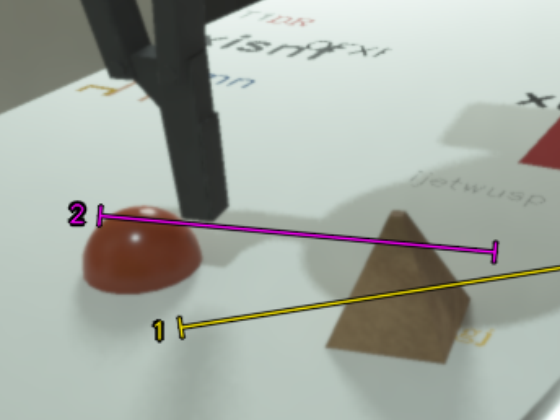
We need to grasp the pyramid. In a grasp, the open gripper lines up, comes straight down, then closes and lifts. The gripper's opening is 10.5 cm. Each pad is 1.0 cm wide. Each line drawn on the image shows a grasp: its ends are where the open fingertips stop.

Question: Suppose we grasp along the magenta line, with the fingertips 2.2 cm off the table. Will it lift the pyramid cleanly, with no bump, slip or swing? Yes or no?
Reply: Yes
